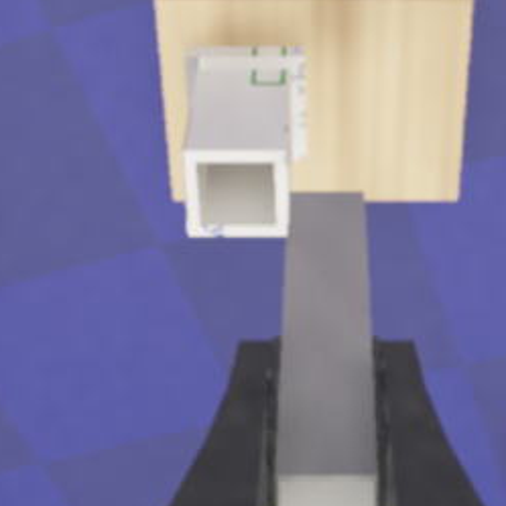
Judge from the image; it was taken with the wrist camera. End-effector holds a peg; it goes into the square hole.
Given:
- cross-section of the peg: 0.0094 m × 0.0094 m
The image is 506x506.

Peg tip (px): (326, 220)
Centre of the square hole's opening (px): (236, 194)
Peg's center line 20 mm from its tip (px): (326, 323)
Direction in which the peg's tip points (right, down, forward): [-0.01, -0.56, 0.83]
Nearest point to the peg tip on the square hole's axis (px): (231, 240)
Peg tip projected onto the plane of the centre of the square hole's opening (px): (326, 175)

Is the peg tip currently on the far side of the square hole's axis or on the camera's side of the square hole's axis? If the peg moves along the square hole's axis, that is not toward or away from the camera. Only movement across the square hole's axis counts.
Camera's side

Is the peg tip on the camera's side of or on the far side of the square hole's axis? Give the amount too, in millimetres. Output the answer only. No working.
4 mm to the camera's side

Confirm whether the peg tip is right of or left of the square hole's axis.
Right

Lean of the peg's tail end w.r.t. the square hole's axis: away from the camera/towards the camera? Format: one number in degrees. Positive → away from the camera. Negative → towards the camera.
0
